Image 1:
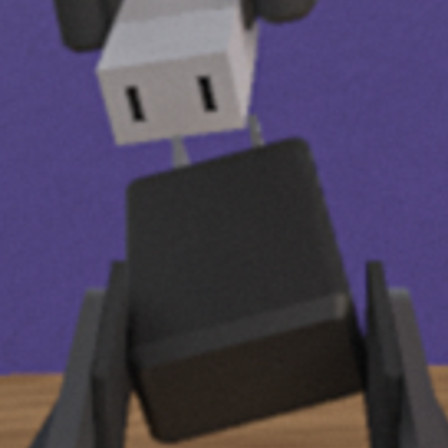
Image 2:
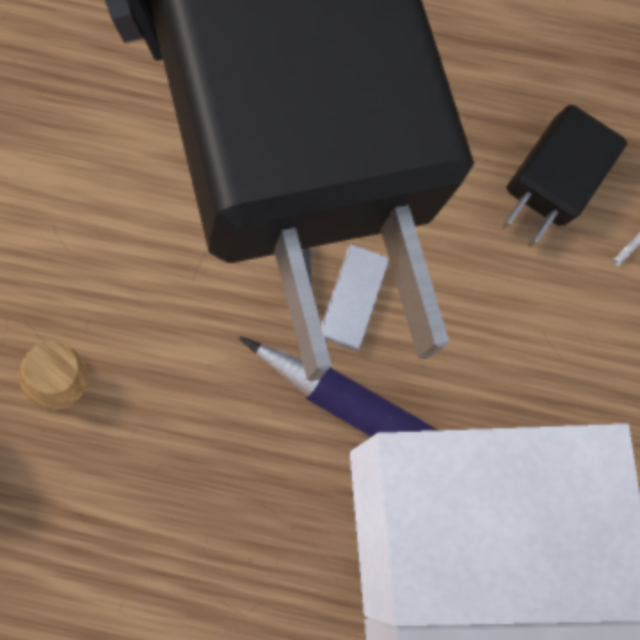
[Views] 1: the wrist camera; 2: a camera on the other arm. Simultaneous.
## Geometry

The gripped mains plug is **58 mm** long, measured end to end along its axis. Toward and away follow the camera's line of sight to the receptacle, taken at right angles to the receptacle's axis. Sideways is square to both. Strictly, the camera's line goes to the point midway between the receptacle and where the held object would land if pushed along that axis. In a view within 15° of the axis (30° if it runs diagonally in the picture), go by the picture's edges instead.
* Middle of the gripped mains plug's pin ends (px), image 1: (218, 140)
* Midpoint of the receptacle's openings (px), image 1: (170, 99)
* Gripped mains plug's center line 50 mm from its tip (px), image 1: (246, 337)
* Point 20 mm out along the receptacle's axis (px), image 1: (154, 162)
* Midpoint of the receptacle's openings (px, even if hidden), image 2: (476, 438)
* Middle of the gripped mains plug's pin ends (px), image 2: (376, 364)
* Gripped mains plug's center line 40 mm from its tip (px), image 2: (288, 45)
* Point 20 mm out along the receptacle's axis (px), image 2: (454, 252)
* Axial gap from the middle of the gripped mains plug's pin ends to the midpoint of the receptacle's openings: 9.0 mm
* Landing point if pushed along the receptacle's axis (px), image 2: (384, 446)
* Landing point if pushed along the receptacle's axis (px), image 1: (223, 112)
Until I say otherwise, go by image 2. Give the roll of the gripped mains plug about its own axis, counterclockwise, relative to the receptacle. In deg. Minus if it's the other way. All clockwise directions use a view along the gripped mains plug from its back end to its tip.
+3
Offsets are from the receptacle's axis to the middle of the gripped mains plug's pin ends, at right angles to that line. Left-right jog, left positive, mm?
-9.1 mm
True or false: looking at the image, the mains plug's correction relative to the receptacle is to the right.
True
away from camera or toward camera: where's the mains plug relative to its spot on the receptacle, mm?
away from camera, 1.7 mm
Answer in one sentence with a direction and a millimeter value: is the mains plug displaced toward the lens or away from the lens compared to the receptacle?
It is displaced 1.7 mm away from the lens.
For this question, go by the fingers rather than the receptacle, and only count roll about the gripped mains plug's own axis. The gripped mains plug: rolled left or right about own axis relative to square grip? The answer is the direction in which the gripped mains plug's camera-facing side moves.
Right
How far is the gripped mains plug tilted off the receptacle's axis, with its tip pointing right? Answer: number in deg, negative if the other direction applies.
+9
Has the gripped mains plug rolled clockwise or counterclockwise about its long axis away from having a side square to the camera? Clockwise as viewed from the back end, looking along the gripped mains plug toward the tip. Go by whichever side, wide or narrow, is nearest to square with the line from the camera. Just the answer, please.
Counterclockwise
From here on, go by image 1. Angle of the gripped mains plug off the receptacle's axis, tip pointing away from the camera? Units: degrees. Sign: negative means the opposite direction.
+4
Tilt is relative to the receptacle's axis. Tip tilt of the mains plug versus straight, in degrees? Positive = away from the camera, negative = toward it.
+4°
